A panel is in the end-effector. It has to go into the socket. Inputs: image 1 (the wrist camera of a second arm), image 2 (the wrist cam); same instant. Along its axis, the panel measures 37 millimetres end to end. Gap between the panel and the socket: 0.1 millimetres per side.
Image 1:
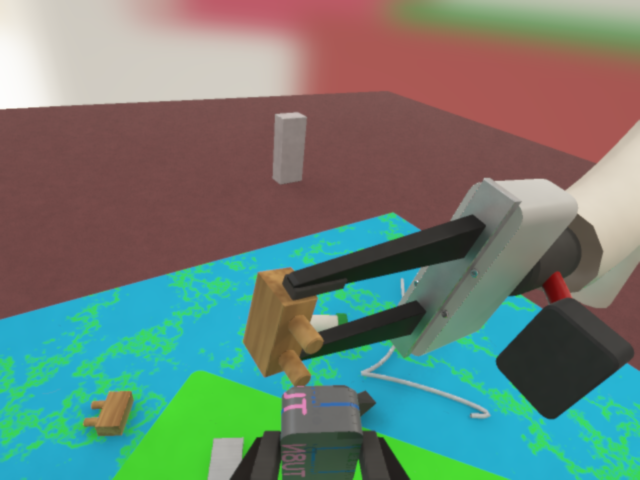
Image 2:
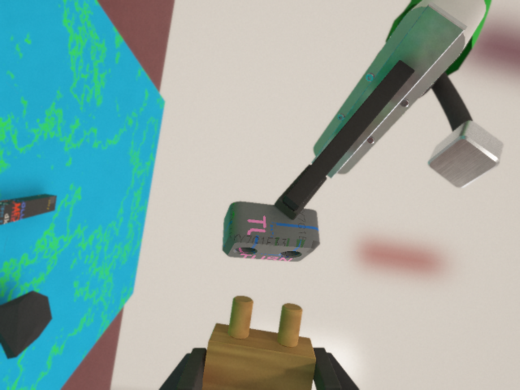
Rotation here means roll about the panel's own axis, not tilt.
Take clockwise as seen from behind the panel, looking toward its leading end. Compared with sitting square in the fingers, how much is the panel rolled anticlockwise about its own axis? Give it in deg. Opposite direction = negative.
2
